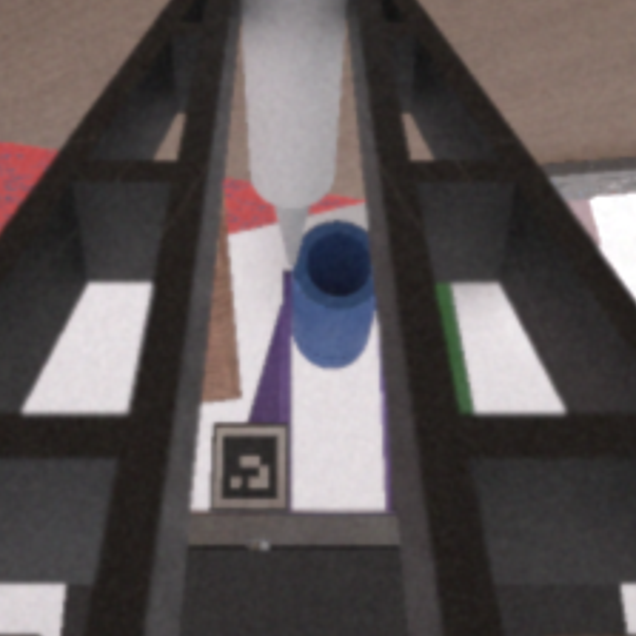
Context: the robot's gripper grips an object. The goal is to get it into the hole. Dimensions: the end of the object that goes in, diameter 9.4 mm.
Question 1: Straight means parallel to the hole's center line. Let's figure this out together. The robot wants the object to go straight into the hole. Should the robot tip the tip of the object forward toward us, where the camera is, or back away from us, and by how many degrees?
Back away from us, 6 degrees.

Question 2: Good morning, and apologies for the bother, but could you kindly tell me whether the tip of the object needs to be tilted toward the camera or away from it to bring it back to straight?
Away

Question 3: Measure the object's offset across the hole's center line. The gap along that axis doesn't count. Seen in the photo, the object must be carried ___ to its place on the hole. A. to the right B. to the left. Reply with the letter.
A

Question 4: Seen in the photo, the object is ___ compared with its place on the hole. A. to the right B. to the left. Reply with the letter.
B

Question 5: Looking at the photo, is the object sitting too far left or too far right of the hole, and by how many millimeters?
Too far left, 10.3 mm

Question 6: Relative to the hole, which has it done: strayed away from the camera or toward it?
toward

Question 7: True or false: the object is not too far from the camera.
True
